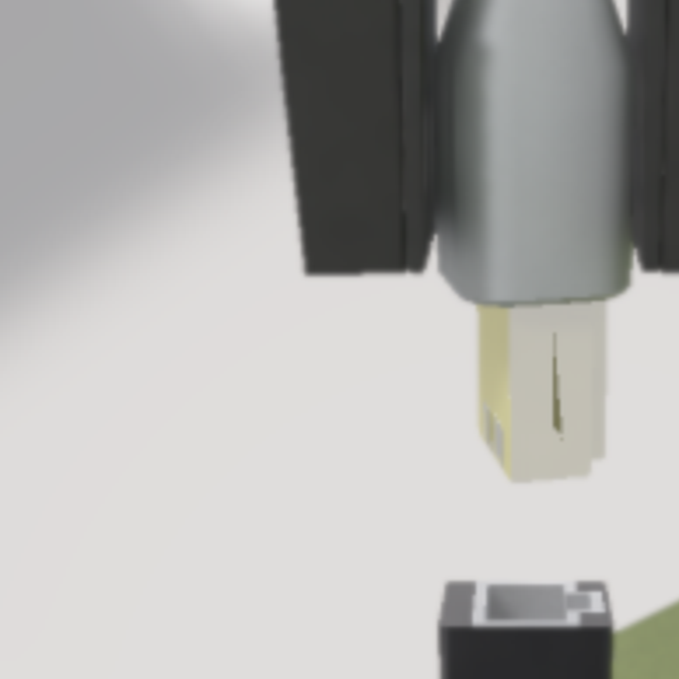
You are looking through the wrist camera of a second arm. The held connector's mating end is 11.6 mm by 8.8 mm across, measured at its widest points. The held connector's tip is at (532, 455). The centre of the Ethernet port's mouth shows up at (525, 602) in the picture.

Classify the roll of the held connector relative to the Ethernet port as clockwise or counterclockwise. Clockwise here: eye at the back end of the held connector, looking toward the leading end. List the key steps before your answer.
Across its leading end, its midline runs from (481, 460) to (583, 451)
Matched to the Ethernet port, that would run from (479, 456) to (585, 456)
So it's rolled about 14° counterclockwise
So: Counterclockwise

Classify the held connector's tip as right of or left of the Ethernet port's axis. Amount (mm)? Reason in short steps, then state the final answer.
Leading end at (532, 455), Ethernet port at (525, 602)
Gap along the axis ≈ 13.1 mm
Pushed straight in, it lands at (532, 607)
Its miss has a component of 6.8 px right
Scale that way ≈ 11.68 px/mm
Offset = 6.8 / 11.68 = 0.6 mm
So: Right, 0.6 mm

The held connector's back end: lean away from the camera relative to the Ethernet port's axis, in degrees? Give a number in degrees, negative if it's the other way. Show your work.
If it were straight, the held connector would be seen about 80° from end-on
It's seen about 69° from end-on
Its back end leans 80 - 69 = 11° toward the camera, so its leading end points away from the camera
So: -11

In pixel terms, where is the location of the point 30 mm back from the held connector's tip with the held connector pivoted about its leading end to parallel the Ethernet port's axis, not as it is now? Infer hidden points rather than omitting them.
(533, 93)
